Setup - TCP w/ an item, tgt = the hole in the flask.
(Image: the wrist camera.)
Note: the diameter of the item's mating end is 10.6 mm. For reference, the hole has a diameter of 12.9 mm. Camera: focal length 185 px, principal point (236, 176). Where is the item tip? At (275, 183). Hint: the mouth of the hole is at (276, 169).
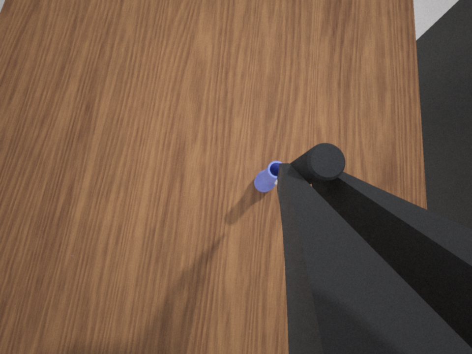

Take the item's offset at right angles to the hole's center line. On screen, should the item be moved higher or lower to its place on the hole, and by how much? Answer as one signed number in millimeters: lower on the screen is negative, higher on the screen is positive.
+13.8 mm
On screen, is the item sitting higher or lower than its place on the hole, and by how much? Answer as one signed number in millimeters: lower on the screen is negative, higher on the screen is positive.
-13.8 mm
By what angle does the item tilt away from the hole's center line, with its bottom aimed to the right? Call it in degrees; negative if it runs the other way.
0
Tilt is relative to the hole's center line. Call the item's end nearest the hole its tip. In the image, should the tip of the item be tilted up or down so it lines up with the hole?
down
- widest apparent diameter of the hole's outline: 14 px
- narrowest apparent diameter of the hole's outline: 13 px
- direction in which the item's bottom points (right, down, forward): [0.02, 0.12, 0.99]
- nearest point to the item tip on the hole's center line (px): (278, 167)
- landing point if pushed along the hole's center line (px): (274, 184)
